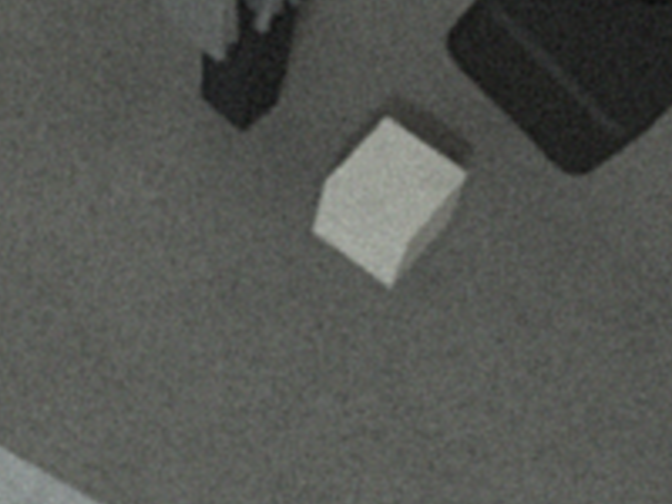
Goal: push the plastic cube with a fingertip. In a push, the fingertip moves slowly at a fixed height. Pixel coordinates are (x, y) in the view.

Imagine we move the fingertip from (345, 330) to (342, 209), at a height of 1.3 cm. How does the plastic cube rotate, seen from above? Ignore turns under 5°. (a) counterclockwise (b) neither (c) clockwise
c
